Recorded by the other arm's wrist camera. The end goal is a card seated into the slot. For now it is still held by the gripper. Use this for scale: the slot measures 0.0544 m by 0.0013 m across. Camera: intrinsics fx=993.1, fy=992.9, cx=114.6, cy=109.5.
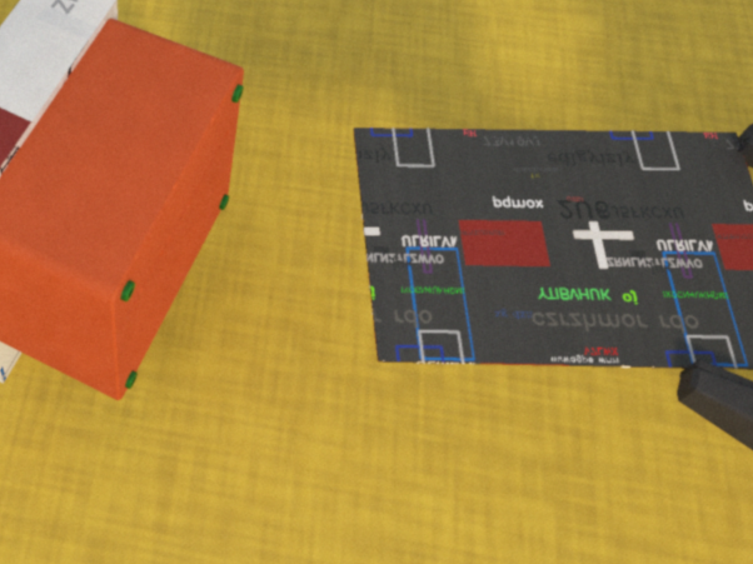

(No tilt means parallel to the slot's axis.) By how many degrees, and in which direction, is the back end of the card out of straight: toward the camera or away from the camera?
13°, away from the camera
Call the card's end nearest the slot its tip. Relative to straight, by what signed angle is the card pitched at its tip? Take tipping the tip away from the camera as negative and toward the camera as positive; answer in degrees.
+13°
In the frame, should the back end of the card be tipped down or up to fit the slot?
down
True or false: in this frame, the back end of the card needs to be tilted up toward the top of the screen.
False
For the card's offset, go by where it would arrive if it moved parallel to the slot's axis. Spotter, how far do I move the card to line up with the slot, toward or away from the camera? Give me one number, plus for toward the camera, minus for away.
-10.7 mm
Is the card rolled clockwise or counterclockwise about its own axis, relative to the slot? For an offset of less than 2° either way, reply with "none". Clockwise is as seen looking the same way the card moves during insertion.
counterclockwise
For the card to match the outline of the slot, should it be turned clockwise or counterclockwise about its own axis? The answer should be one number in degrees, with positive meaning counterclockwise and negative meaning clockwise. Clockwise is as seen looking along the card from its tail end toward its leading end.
-6
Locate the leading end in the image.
(364, 237)
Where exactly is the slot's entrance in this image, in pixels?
(181, 217)
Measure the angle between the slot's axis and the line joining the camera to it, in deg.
79
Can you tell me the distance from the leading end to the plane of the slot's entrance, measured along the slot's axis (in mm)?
40.8
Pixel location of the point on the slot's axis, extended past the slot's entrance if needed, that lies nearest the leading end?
(345, 288)
